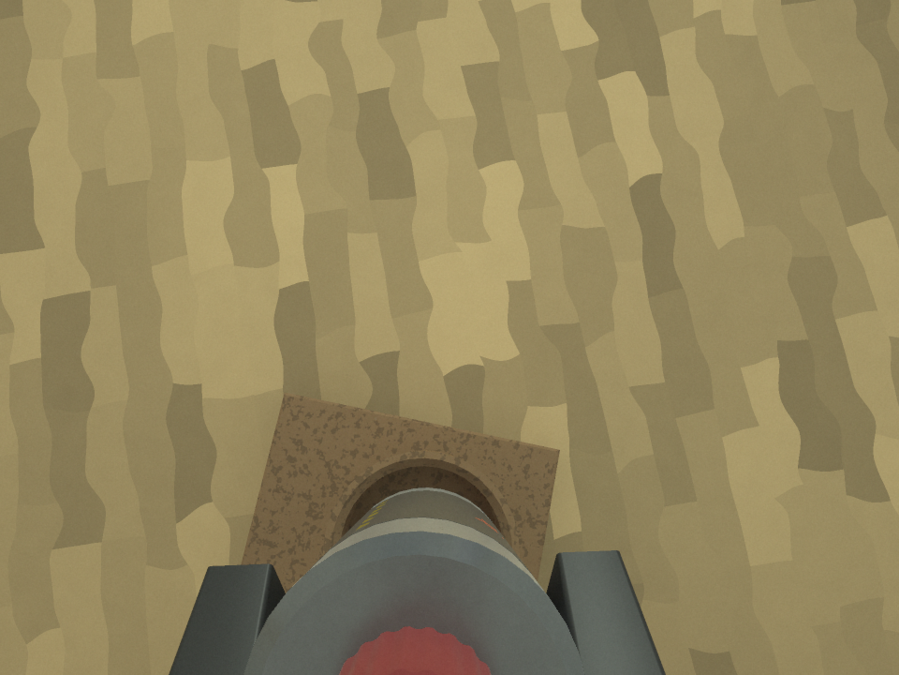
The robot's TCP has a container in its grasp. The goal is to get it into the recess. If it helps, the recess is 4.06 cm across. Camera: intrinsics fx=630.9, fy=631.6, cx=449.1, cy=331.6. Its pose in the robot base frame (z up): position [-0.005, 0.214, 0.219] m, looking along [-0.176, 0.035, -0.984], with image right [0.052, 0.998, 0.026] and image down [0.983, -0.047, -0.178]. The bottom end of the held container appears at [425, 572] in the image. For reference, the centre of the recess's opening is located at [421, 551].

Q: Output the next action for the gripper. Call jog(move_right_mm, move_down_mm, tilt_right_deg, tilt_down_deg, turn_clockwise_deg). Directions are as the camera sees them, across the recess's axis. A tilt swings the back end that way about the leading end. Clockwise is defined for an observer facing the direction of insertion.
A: jog(-1.1, -0.8, 0, 0, 0)
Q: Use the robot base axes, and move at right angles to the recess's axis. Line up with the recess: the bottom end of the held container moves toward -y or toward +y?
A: -y
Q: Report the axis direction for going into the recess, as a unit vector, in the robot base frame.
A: [0.00, 0.00, -1.00]
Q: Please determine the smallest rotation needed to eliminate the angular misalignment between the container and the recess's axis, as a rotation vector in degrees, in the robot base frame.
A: [0, 0, 0]
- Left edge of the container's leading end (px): [352, 572]
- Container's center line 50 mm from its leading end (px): [419, 645]
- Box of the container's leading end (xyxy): [352, 496, 497, 650]
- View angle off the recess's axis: 8.9 degrees
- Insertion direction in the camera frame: [-0.03, 0.18, 0.98]
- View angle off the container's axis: 10.6 degrees
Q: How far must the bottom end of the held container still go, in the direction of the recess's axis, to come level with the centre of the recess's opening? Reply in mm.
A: Can't tell exactly when looking along the axis: about 12 to 30 mm. A side view would settle it.
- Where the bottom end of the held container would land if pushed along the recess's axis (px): [426, 554]
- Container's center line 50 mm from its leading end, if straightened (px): [420, 645]
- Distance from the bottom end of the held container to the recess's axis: 1.4 mm
